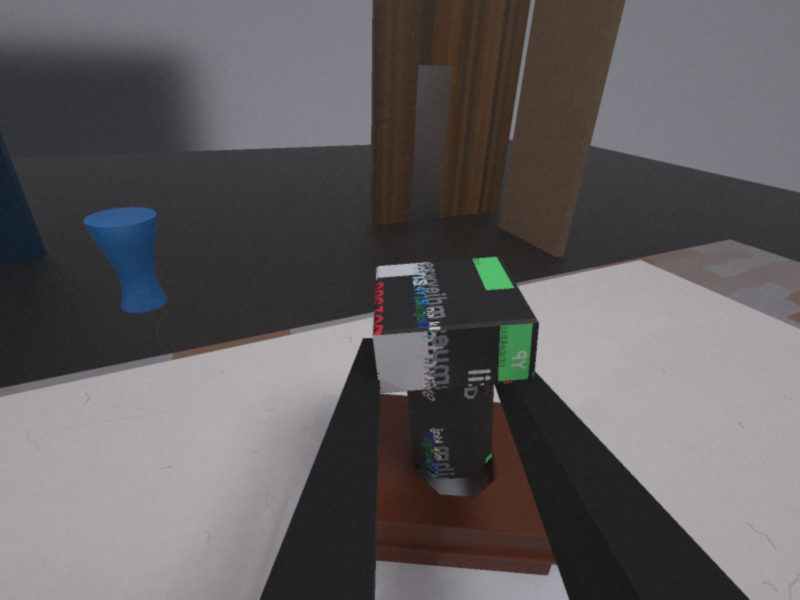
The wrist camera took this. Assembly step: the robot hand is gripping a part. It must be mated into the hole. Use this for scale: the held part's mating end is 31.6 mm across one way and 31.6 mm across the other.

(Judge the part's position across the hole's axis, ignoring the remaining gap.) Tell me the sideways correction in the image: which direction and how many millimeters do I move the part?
Right, 2.6 mm

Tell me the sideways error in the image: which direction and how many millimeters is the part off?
Left, 2.6 mm

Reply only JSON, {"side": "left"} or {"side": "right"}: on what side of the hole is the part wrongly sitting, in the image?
{"side": "left"}

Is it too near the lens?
No

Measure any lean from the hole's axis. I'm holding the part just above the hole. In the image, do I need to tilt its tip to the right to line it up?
No

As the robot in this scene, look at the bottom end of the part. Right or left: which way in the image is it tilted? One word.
right

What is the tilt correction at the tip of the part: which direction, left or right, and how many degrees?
Left, 7°
